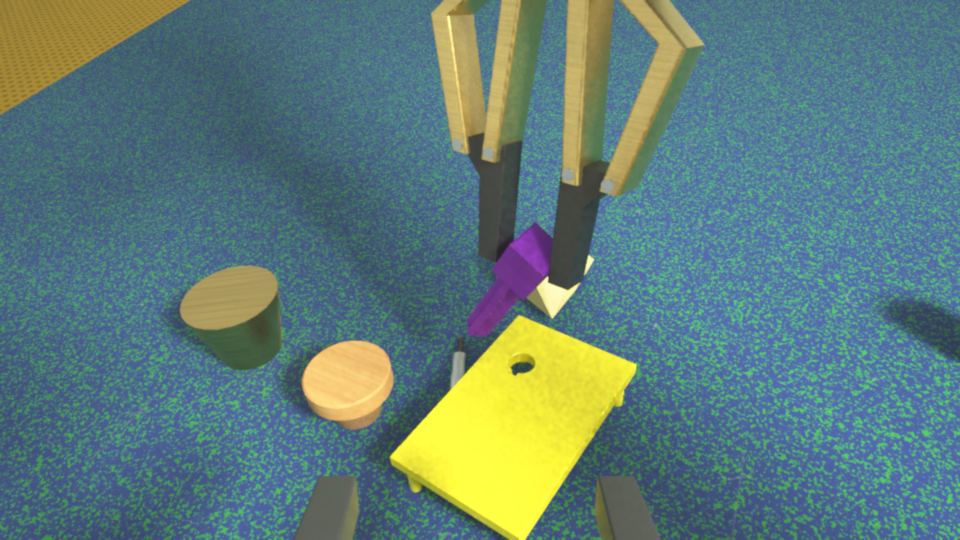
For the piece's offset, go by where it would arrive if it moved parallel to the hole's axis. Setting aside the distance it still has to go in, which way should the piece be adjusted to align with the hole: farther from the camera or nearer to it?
Nearer
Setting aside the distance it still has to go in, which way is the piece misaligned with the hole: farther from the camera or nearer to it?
Farther
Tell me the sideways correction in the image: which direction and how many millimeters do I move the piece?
Right, 18 mm
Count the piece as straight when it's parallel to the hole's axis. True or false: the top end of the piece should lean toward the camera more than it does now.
False
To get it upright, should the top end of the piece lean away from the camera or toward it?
away
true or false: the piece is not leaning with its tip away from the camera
false
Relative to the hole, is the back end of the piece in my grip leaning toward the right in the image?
Yes
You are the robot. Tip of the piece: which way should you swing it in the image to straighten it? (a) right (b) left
a
